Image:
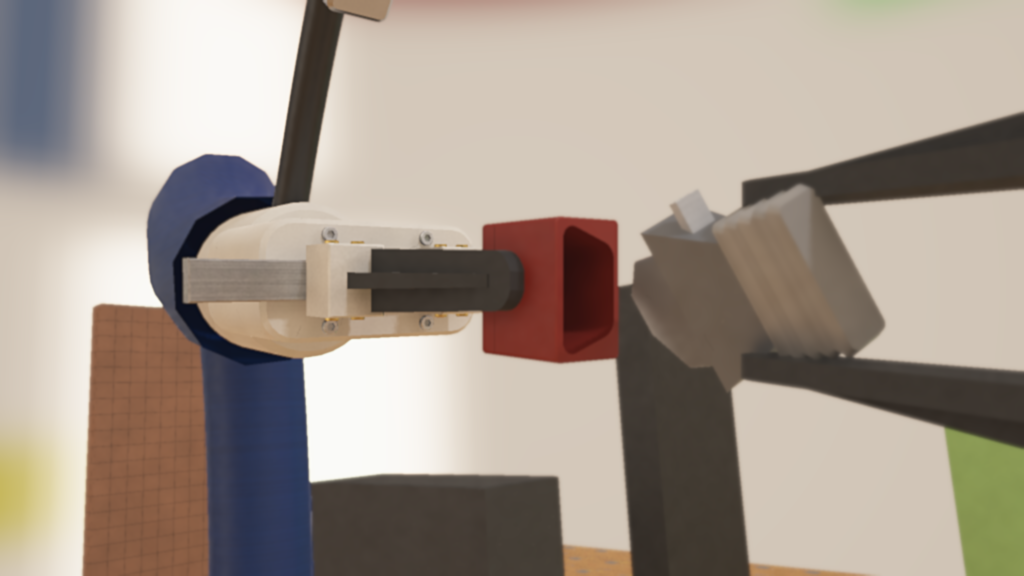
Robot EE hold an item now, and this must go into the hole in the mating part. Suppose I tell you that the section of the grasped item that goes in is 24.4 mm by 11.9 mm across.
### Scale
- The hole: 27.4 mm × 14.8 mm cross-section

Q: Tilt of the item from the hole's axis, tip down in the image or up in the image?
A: down

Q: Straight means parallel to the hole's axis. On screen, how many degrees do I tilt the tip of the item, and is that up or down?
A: 8°, up

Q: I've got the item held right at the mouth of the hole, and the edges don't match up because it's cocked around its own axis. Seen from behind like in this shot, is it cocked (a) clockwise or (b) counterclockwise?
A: b

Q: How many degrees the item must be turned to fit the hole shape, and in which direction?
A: 27° clockwise

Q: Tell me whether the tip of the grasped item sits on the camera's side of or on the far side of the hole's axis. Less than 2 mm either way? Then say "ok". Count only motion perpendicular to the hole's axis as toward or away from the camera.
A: far side

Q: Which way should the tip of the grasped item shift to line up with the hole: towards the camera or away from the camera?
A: towards

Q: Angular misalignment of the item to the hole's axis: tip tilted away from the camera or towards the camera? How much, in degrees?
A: away, 16 deg
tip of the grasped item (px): [650, 309]
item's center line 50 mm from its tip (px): [817, 272]
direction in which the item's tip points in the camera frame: [-0.35, 0.14, 0.92]
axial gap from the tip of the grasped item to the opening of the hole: 7.2 mm
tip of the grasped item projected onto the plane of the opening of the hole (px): [626, 308]
